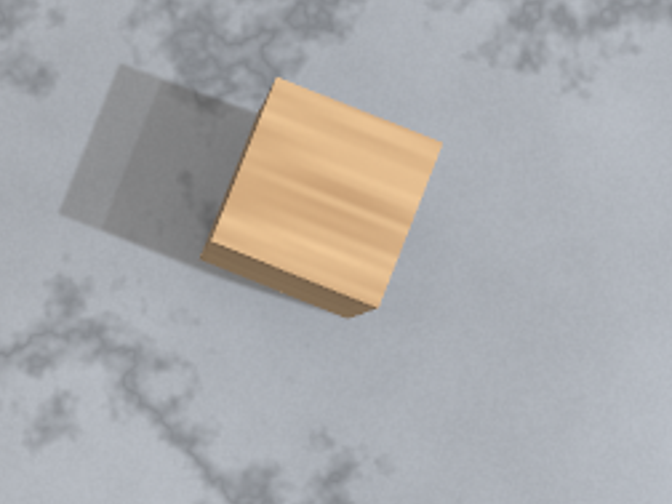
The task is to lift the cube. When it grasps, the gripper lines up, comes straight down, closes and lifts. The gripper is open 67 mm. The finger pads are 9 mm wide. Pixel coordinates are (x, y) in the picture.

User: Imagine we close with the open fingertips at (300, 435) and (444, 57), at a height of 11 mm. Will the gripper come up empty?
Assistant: No
